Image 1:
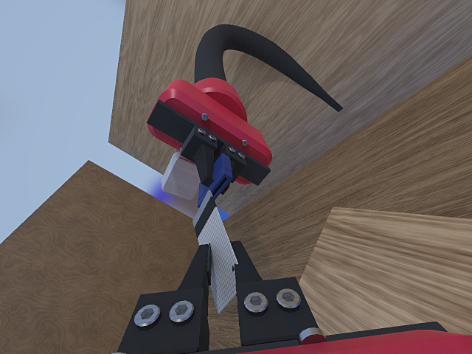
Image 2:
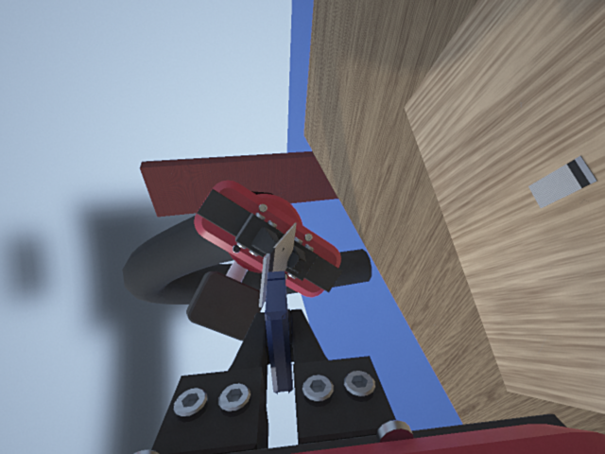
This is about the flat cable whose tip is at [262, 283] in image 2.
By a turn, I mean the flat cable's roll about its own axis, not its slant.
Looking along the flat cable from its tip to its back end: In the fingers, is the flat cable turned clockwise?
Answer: no

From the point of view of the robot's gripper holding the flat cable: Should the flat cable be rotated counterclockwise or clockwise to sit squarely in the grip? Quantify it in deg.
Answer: counterclockwise, 29 degrees

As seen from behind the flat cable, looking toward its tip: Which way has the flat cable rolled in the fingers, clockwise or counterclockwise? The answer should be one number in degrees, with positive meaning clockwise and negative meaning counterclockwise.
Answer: +29

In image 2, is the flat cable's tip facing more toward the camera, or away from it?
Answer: toward

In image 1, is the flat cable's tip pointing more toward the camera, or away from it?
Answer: away
